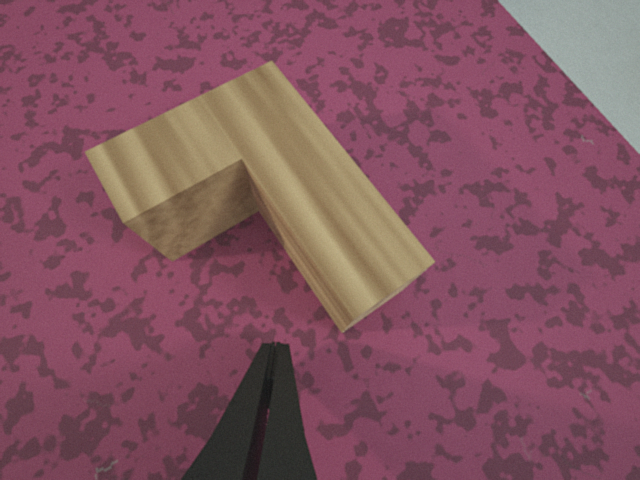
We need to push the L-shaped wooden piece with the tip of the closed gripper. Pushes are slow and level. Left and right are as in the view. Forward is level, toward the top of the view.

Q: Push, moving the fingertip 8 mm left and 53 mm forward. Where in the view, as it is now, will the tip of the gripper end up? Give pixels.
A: (258, 194)

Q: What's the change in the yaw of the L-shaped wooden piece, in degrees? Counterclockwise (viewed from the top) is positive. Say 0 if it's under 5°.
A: 0

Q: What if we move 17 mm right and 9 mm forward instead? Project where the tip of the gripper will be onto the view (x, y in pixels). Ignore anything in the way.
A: (333, 324)
